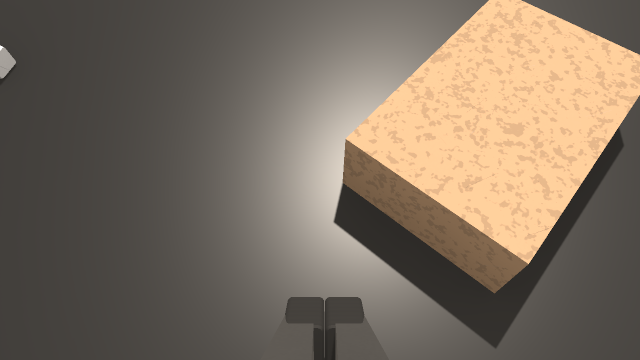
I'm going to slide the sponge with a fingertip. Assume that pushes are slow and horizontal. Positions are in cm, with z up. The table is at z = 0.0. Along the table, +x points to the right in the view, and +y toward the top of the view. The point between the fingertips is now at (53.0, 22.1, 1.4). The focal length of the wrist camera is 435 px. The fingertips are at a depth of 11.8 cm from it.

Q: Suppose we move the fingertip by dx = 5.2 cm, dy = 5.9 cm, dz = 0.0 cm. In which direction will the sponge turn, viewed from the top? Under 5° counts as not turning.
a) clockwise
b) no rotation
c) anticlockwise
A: b

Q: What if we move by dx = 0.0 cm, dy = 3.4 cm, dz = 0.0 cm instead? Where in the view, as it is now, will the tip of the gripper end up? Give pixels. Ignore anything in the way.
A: (324, 216)

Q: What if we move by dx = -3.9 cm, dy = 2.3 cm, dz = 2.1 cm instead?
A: (174, 220)
